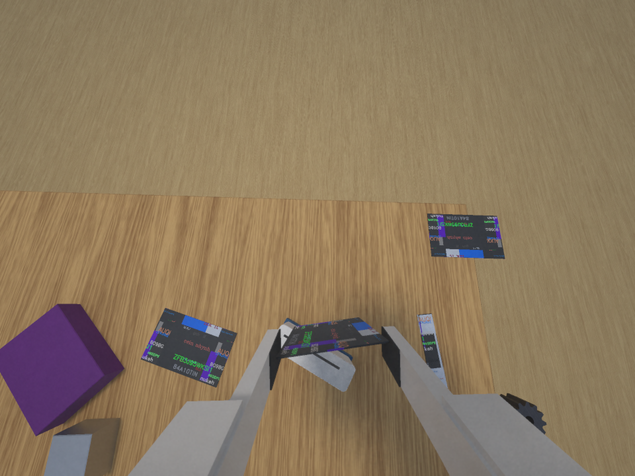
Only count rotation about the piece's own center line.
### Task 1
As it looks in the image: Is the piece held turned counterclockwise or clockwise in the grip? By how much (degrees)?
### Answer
6 degrees counterclockwise

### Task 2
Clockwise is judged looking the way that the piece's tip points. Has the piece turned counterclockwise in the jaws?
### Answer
Yes

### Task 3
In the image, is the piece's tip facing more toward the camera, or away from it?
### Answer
Away
